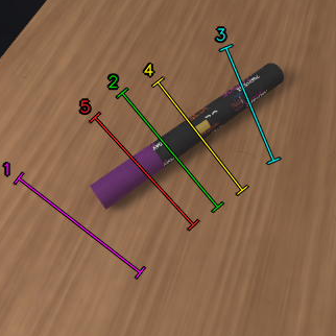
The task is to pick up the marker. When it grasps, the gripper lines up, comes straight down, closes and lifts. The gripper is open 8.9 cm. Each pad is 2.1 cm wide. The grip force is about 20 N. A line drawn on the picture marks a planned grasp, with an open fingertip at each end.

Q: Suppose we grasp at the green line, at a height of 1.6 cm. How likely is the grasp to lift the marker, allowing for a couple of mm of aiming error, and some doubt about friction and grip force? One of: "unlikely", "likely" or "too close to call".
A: unlikely
